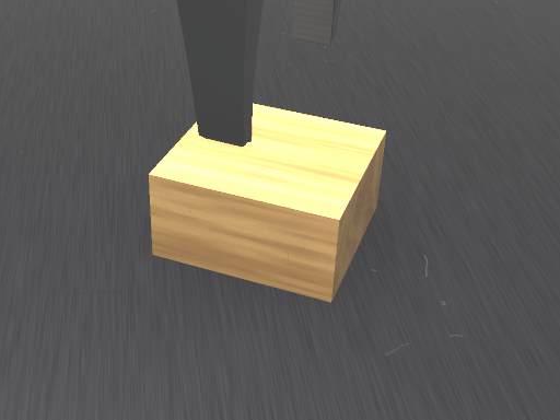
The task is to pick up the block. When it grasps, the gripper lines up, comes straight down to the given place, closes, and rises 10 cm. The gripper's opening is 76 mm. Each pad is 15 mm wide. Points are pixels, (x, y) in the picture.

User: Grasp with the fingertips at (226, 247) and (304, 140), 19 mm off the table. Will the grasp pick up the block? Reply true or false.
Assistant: true
